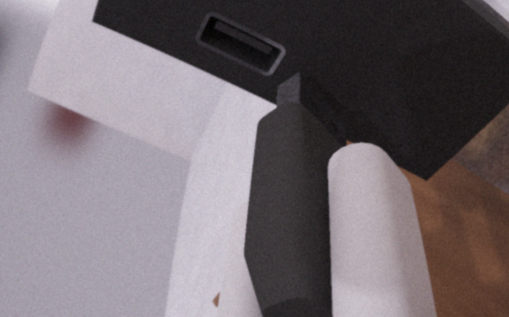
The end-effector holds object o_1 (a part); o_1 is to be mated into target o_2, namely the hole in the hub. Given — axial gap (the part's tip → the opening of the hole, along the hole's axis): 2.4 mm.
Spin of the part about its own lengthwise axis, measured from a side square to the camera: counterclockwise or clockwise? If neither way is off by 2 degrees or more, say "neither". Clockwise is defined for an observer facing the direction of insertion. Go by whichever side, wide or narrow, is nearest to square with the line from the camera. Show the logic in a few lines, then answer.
Across its tip, its midline runs from (300, 110) to (322, 96)
Square to the camera, that would run from (297, 104) to (325, 102)
So it's rolled about 35° counterclockwise
=> Counterclockwise
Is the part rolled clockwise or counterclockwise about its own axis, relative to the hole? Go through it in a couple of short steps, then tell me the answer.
Across its tip, its midline runs from (300, 110) to (322, 96)
Matched to the hole, that would run from (304, 113) to (318, 93)
So it's rolled about 22° clockwise
=> Clockwise
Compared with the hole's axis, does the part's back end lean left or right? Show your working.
Tip at (311, 103)
30 mm back along its center line: (319, 256)
If it were straight, that would be at (304, 259)
The difference has a component of 13.1 px right
At about 9.01 px/mm, that's 13.1 / 9.01 = 1.5 mm
Its back end leans asin(1.5 / 30) = 3° that way, so its tip points left
=> Right
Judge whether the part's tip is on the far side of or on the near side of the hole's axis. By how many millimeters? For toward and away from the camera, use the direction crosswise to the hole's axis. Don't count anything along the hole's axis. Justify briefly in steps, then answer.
Tip at (311, 103), hole at (240, 44)
Gap along the axis ≈ 2.4 mm
Pushed straight in, it lands at (312, 95)
Its miss has a component of 38.0 px to the far side
Scale that way ≈ 5.35 px/mm
Offset = 38.0 / 5.35 = 7.1 mm
=> Far side, 7.1 mm
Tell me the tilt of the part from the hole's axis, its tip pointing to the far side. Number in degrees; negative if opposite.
2
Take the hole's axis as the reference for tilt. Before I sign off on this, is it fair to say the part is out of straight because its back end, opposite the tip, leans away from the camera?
No
